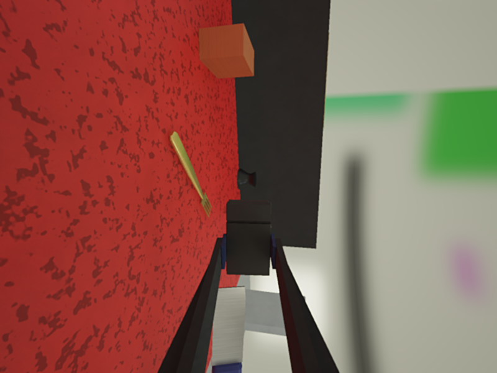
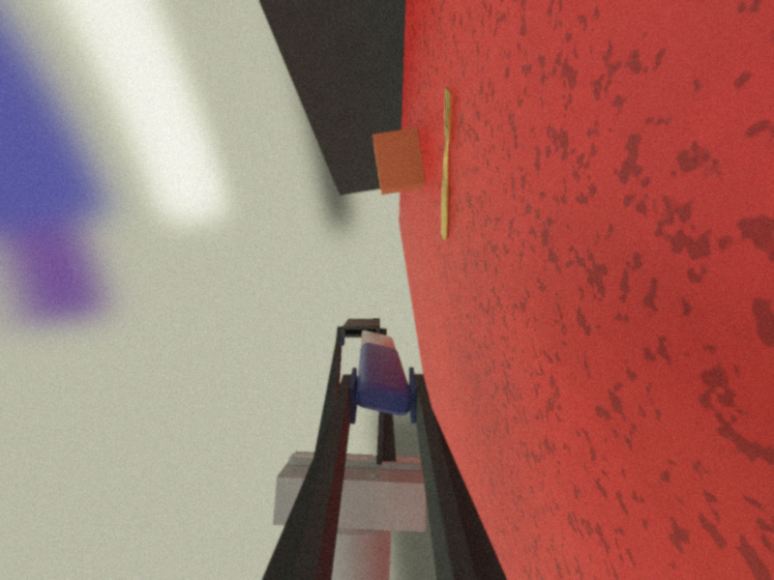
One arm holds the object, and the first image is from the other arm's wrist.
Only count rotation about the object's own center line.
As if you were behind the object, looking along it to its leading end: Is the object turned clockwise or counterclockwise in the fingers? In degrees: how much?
Clockwise, 14 degrees

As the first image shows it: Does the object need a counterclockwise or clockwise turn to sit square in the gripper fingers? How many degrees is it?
Clockwise, 14 degrees

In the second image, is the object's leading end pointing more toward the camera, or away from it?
Away
